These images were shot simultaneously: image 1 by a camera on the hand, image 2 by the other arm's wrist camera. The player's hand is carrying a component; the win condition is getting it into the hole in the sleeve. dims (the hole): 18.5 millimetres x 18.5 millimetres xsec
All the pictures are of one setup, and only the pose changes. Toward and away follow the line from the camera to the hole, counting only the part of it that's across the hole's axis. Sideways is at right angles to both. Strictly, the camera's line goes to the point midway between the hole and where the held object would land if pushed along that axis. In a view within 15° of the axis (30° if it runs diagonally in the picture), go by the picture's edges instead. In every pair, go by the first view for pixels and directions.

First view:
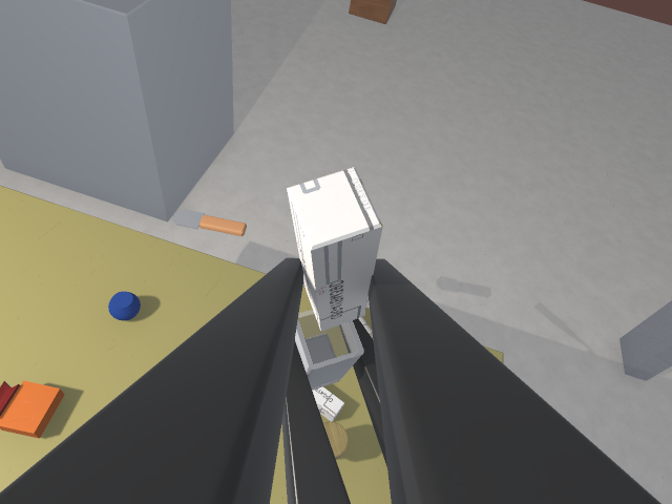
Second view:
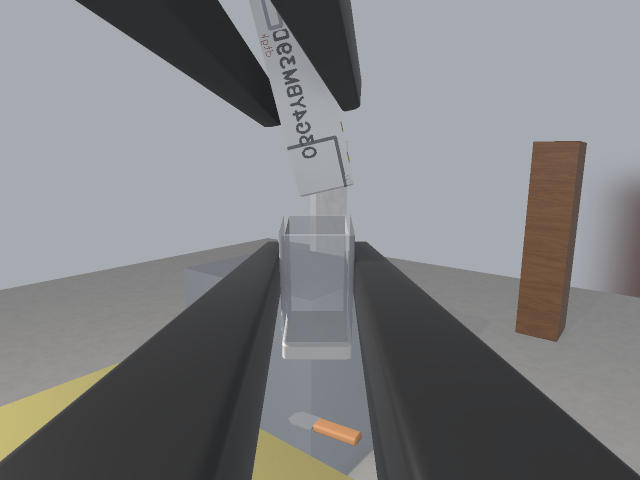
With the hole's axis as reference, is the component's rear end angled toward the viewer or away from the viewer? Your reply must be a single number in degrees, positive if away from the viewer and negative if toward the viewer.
-11

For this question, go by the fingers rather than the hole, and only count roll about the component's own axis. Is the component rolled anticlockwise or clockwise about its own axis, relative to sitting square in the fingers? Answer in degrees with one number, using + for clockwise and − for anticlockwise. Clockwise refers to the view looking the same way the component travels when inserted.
-21

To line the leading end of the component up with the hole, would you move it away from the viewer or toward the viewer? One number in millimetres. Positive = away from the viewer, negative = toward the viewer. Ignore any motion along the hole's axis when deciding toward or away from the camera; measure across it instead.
-7.3
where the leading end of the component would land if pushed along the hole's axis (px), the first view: (329, 314)
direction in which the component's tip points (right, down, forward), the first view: [0.00, 0.41, 0.91]
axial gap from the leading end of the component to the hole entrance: 10.8 mm

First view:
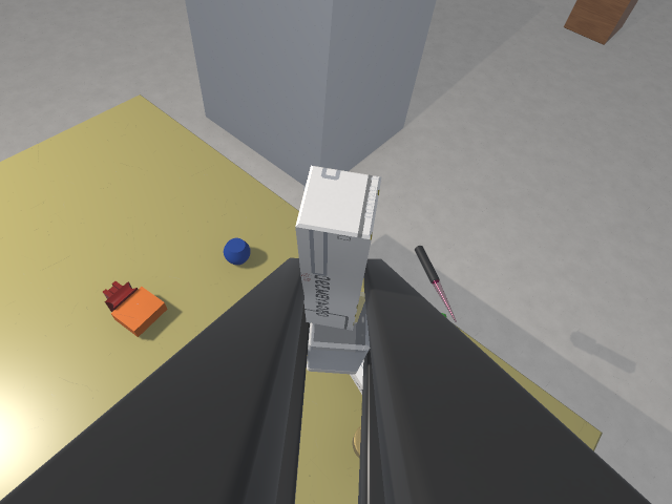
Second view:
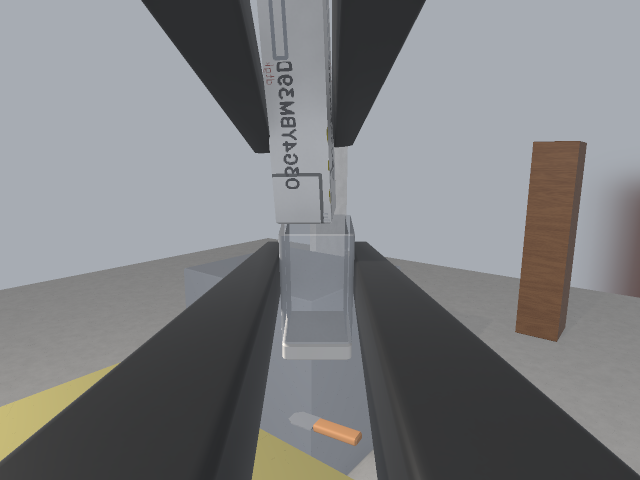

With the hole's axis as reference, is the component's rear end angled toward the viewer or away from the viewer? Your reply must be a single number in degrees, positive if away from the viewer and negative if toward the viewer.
-1

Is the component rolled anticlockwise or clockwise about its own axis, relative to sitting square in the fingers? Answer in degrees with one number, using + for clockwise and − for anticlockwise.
10

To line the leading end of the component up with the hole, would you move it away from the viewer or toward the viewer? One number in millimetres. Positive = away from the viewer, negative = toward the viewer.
-3.9
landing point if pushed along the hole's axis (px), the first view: (333, 306)
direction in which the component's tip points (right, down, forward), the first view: [-0.02, 0.44, 0.90]
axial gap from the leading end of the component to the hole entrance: 1.4 mm

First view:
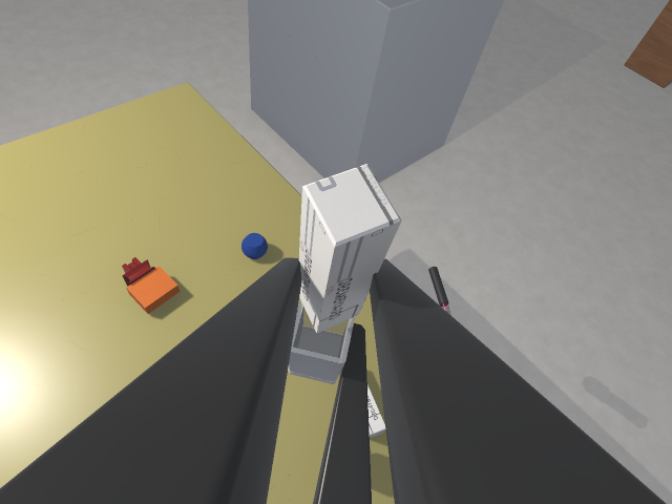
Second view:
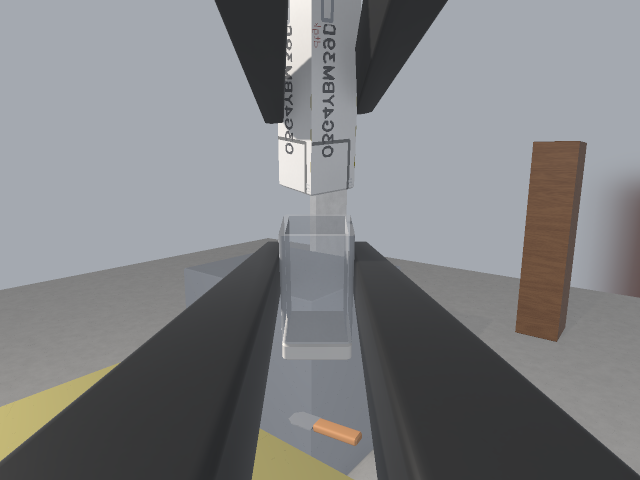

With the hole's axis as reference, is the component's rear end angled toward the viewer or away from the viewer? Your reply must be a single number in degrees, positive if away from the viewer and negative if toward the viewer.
-1

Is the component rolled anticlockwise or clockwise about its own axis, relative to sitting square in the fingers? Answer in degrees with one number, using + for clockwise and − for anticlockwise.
-26

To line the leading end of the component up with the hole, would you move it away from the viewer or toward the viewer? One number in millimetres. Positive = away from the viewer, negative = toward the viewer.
-6.4
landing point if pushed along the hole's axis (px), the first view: (325, 313)
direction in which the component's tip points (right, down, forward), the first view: [-0.09, 0.43, 0.90]
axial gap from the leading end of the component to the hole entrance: 10.3 mm

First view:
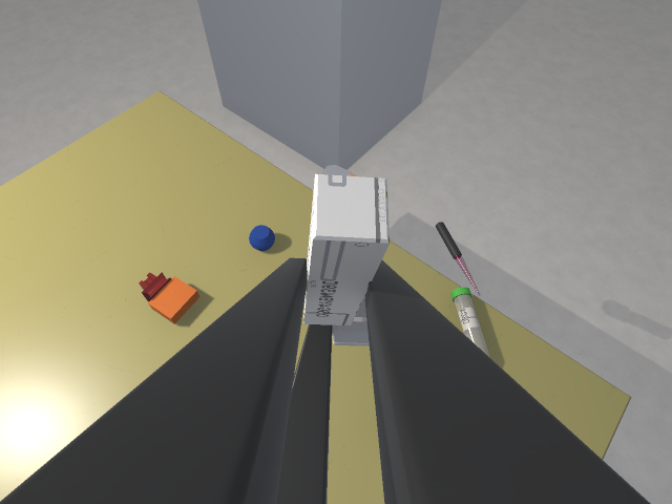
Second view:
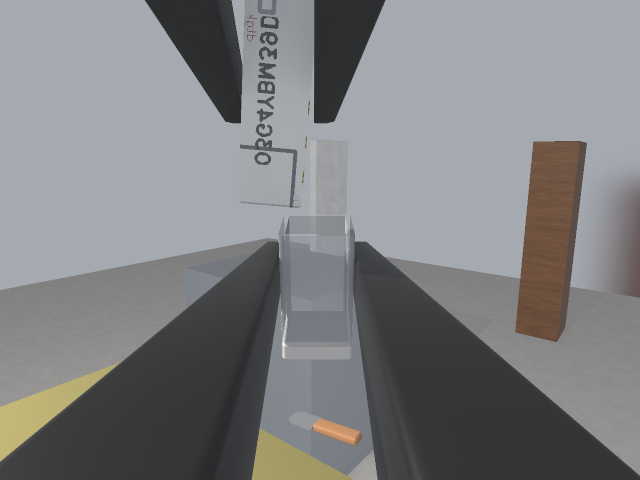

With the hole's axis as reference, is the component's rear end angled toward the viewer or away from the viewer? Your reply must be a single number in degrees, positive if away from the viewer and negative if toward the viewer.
0

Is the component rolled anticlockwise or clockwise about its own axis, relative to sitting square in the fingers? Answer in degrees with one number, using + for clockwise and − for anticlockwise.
0

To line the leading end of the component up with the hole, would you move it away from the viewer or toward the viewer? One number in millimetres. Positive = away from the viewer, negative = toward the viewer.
7.6
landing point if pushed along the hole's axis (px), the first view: (327, 311)
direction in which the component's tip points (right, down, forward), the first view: [-0.09, 0.41, 0.91]
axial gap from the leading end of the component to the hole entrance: 10.1 mm

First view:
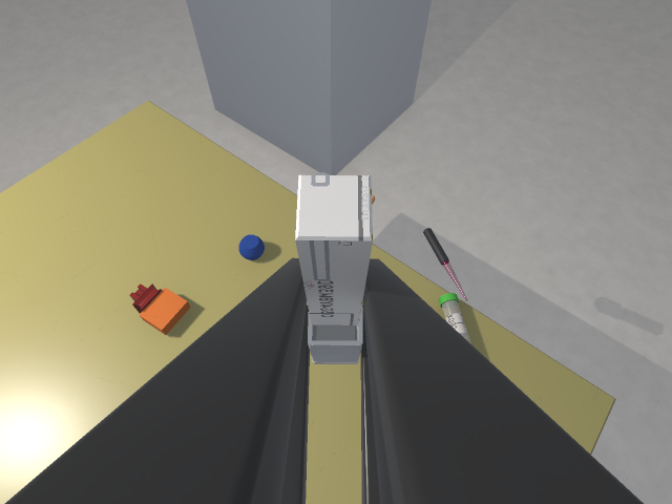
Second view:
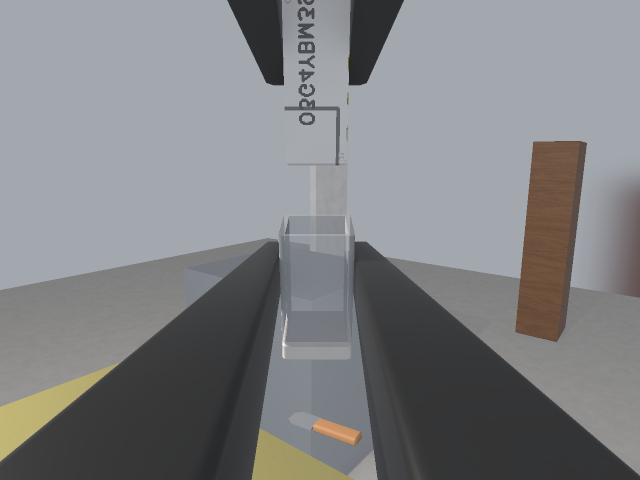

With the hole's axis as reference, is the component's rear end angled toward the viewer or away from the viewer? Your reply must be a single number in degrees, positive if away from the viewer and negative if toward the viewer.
0

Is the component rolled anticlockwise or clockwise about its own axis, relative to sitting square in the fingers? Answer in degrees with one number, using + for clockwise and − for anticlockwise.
0

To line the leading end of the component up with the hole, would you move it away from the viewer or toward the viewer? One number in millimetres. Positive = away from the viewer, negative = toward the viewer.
0.0
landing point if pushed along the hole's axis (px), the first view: (335, 318)
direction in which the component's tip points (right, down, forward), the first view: [0.00, 0.41, 0.91]
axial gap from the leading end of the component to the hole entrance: 19.7 mm
